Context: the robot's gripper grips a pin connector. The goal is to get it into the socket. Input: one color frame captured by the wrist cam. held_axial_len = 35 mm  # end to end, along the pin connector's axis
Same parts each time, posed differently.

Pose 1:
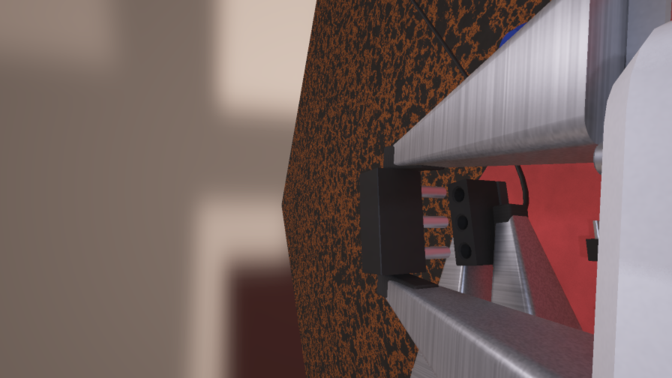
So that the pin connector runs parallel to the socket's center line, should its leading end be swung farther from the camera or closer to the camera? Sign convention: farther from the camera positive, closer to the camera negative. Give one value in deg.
-3
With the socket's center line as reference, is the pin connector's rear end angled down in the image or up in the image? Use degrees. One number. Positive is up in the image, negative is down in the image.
0
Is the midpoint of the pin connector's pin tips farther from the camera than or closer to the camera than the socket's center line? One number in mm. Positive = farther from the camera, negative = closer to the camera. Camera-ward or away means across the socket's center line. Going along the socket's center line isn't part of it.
-2.7
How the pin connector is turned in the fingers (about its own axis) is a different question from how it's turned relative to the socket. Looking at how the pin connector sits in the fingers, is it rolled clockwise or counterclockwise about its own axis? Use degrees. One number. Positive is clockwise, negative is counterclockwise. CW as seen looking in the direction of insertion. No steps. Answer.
-9
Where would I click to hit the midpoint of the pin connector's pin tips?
[444, 222]
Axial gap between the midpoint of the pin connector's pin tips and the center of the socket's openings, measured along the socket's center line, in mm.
11.3 mm

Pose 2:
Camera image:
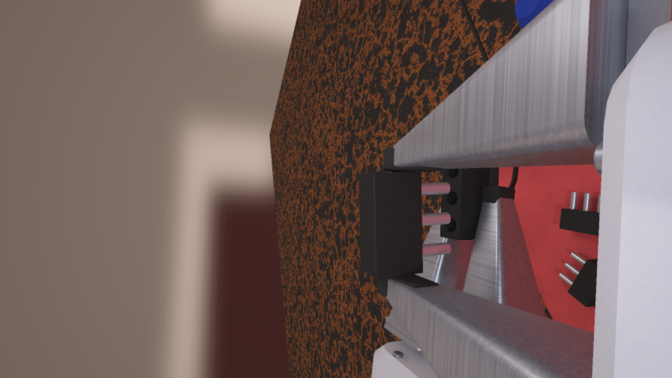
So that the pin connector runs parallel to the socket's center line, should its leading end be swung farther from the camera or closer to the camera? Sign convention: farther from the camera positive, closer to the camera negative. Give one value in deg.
+5
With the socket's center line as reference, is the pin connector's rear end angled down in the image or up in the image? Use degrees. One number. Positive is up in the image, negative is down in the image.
-4
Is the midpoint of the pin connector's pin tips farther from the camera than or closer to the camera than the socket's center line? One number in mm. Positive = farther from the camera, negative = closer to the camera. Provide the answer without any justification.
-10.7
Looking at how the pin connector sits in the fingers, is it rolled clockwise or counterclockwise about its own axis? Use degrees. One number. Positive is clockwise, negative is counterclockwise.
0
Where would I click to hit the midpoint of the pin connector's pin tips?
[446, 218]
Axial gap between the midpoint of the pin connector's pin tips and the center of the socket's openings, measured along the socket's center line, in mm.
12.3 mm

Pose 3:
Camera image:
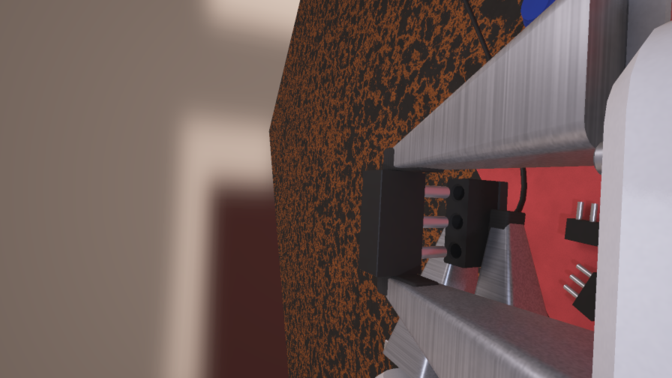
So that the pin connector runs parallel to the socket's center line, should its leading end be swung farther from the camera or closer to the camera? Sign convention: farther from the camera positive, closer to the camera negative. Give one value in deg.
0
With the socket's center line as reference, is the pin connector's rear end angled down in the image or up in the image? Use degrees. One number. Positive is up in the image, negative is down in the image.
0
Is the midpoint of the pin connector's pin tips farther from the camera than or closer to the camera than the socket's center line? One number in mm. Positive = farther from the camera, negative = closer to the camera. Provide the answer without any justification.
0.0
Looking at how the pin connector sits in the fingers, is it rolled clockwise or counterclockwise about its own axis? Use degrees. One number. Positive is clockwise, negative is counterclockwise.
0
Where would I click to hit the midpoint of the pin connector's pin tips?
[444, 222]
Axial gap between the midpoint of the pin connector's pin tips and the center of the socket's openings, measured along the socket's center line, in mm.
6.3 mm

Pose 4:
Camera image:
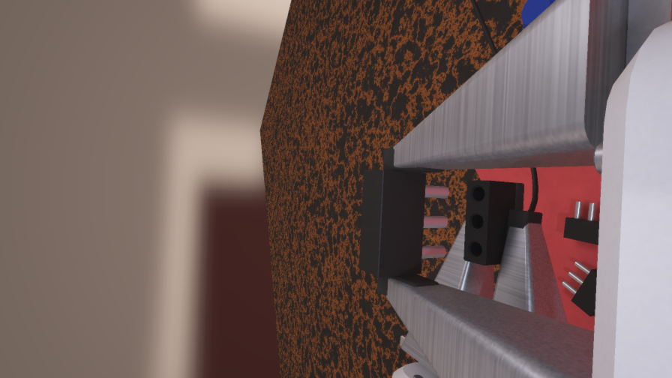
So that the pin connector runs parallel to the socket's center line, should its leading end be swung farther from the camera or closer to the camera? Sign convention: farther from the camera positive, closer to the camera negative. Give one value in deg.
0
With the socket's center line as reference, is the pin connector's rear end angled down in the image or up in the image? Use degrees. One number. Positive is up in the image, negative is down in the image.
0
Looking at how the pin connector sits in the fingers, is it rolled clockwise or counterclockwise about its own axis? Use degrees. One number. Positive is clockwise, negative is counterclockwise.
0
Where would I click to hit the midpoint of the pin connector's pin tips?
[443, 221]
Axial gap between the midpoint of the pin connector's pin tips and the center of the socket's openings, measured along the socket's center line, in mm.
19.1 mm

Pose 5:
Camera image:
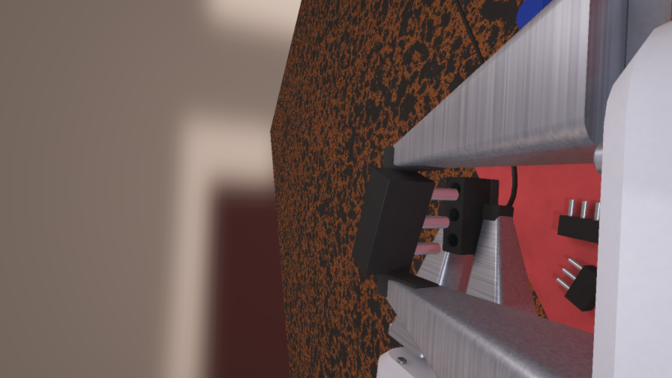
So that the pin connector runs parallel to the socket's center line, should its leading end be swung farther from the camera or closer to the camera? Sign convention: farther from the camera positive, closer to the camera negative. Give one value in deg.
+2
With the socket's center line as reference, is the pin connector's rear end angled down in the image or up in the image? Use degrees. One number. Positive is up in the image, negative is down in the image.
0
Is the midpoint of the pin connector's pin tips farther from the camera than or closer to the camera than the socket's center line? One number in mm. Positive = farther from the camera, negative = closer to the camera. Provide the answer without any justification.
-15.9
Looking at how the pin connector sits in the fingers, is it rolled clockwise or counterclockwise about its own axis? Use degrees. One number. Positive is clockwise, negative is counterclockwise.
+21
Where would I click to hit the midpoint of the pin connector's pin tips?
[445, 222]
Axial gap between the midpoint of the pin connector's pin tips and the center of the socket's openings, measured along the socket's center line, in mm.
19.8 mm

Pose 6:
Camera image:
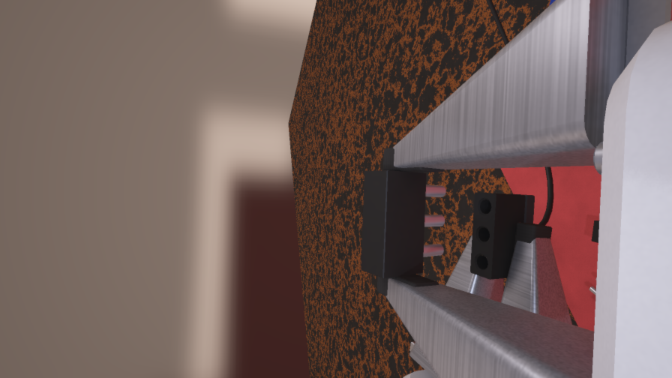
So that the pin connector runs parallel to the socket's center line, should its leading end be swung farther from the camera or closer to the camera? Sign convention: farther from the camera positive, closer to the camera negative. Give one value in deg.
-10
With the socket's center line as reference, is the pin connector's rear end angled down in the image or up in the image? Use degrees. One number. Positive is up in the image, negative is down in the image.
-1
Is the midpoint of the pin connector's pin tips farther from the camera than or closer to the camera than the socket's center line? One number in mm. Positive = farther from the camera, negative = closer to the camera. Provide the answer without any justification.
+2.1
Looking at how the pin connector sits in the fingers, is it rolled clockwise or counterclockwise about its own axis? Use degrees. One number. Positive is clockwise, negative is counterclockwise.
0
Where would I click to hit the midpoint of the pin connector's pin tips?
[440, 220]
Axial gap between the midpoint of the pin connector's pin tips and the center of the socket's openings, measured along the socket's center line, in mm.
20.5 mm

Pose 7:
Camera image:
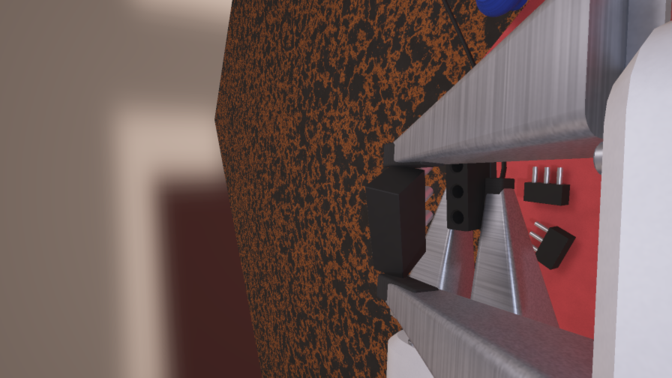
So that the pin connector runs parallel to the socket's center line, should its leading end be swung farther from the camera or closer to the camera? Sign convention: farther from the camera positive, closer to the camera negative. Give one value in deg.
-11
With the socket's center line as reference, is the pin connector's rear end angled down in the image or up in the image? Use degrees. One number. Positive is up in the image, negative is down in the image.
-25
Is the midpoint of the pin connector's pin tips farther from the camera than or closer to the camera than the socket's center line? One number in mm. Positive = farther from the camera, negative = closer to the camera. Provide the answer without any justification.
-2.6
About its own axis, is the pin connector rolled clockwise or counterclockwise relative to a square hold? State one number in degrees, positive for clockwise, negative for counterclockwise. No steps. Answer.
+11
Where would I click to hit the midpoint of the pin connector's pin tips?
[428, 190]
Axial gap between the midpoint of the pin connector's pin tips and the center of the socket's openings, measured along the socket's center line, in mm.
22.1 mm

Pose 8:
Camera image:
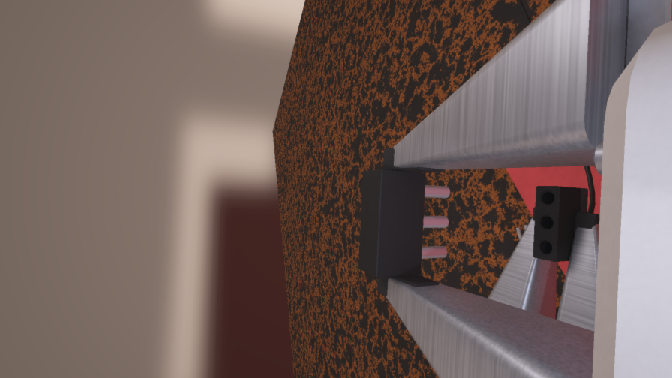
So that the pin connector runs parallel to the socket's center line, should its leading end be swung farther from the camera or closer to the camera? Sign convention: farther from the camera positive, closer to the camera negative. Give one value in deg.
0
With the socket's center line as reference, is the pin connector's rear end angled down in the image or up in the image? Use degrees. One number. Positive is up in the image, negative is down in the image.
0
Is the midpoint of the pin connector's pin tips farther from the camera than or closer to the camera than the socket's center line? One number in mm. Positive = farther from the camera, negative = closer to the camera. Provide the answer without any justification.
0.0
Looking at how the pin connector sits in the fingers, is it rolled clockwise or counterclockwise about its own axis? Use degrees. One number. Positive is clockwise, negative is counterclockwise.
0
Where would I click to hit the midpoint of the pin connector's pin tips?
[444, 222]
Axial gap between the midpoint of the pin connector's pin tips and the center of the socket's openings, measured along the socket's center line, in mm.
64.6 mm
